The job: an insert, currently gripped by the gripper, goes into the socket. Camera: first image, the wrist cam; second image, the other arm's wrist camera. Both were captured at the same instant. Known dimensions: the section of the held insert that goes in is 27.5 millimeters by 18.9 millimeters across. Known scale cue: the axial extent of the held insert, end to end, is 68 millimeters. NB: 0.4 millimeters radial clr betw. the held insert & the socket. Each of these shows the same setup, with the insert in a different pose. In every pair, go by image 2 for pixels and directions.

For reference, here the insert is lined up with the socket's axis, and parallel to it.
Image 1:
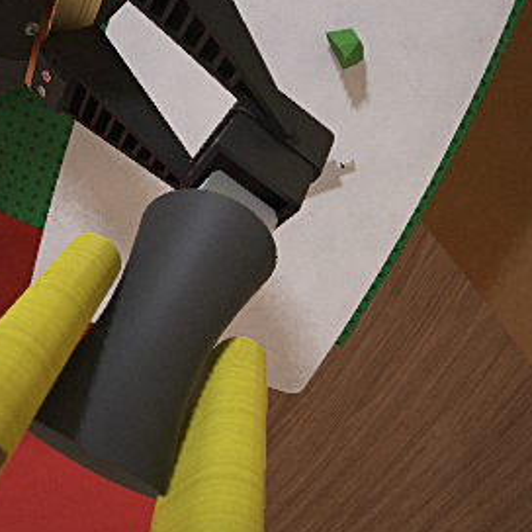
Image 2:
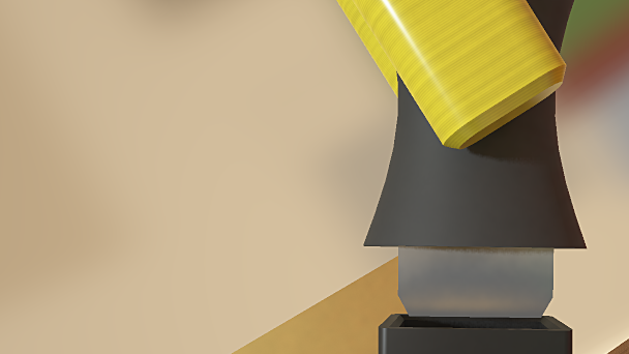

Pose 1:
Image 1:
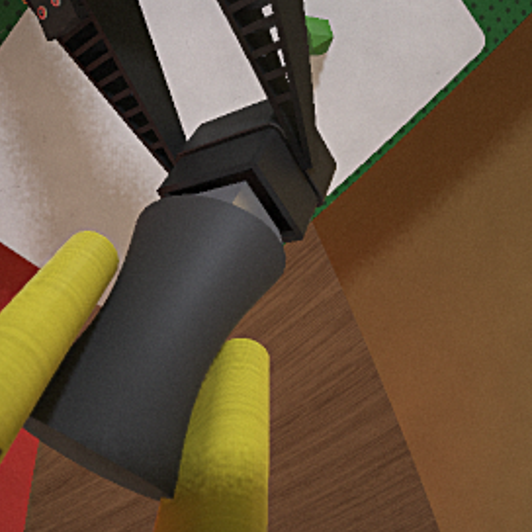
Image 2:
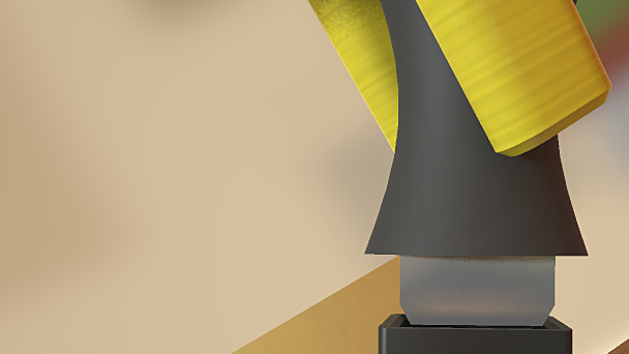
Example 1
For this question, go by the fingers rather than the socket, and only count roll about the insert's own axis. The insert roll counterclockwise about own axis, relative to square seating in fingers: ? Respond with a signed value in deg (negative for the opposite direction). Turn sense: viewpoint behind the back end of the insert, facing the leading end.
-24
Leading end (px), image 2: (475, 319)
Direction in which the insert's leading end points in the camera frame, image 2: [-0.01, 1.00, 0.02]
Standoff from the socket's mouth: 0 mm

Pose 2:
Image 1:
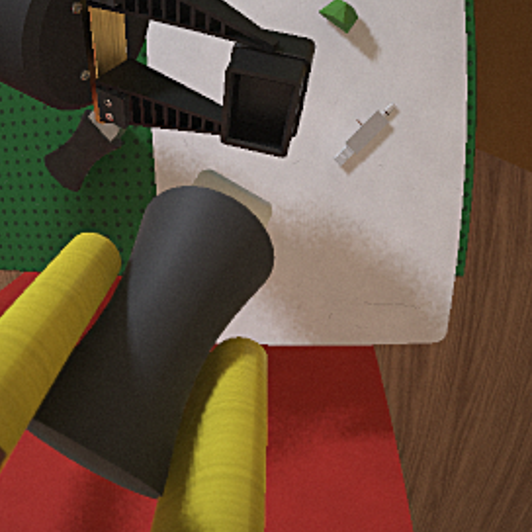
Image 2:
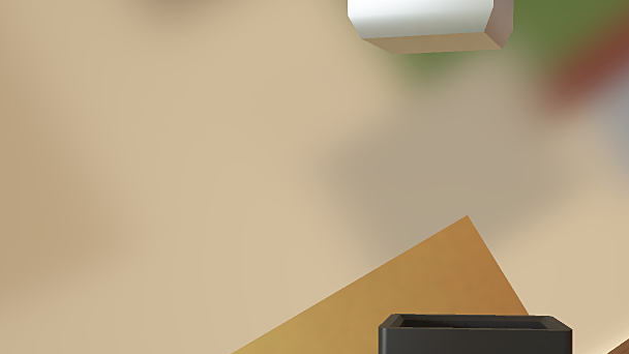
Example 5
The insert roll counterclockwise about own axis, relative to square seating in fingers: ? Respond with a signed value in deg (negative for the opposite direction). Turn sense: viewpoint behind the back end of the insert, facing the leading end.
10
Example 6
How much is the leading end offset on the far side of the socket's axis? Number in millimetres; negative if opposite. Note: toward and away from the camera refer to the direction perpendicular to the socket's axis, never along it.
2
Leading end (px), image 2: (434, 44)
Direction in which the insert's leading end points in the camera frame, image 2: [-0.01, 0.99, 0.15]
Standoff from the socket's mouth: 54 mm

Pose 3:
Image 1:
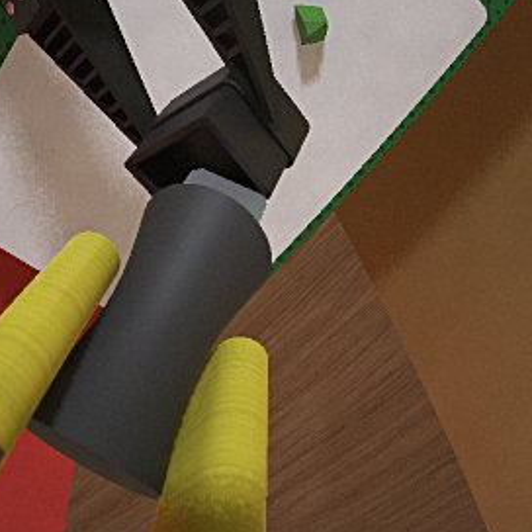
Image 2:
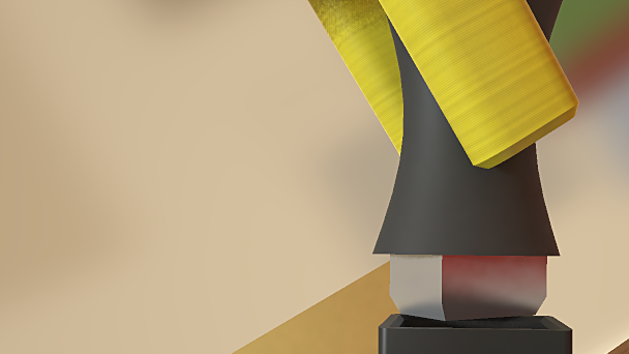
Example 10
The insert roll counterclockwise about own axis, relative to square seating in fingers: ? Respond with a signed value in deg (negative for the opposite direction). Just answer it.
19
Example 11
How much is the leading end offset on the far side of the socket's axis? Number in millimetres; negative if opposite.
12
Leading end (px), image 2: (468, 314)
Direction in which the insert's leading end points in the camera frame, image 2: [-0.01, 1.00, 0.01]
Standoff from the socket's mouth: 0 mm
